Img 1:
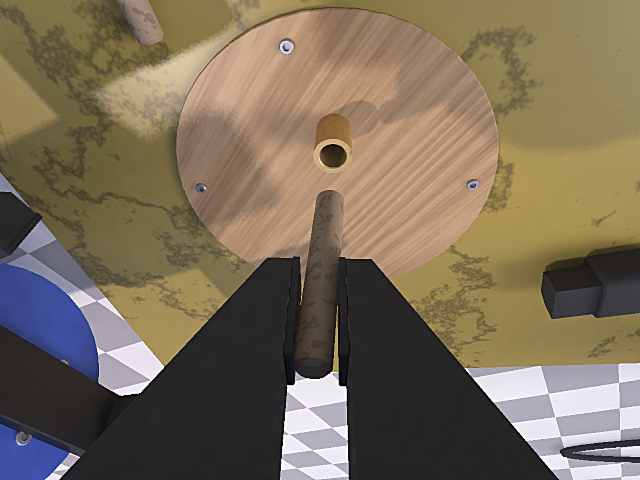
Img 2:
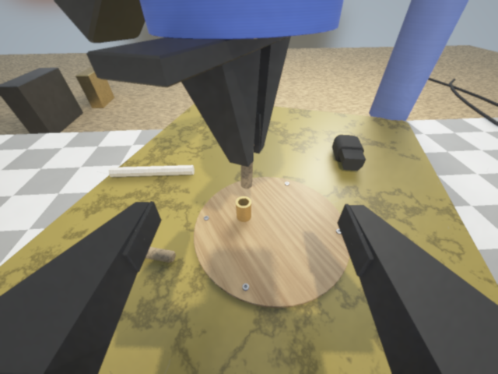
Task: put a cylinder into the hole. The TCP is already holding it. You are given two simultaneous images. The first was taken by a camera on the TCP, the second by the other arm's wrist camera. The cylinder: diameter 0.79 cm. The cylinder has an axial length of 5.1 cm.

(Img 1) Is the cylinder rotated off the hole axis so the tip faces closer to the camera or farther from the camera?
closer
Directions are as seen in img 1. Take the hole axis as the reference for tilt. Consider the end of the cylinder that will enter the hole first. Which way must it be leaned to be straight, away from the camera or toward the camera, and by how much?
Away from the camera, 3°
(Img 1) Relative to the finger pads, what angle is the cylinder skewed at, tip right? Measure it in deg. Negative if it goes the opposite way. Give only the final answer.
4
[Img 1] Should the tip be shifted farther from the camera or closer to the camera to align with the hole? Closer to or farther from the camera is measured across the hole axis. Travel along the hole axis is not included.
closer
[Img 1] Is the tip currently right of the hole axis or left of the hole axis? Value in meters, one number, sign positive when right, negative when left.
0.000
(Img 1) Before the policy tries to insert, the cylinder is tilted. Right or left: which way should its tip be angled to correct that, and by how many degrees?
Left, 2 degrees
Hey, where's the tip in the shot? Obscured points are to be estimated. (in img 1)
(330, 198)
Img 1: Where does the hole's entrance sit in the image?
(332, 156)
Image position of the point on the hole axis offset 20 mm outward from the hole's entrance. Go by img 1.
(331, 195)
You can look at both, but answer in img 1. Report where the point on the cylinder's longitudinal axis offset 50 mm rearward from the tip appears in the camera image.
(312, 366)
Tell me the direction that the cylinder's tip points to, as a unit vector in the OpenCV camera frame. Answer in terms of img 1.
[0.09, -0.72, 0.69]
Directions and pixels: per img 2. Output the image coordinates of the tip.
(246, 185)
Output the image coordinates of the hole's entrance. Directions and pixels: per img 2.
(243, 201)
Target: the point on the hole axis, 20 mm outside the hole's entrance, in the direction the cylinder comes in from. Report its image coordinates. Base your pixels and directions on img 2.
(242, 181)
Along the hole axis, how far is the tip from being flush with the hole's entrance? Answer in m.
0.017 m
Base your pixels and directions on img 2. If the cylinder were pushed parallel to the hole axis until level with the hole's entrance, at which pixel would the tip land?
(246, 203)
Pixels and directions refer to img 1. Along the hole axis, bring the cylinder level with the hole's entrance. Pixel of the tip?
(332, 164)
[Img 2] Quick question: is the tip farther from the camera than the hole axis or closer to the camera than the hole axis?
closer
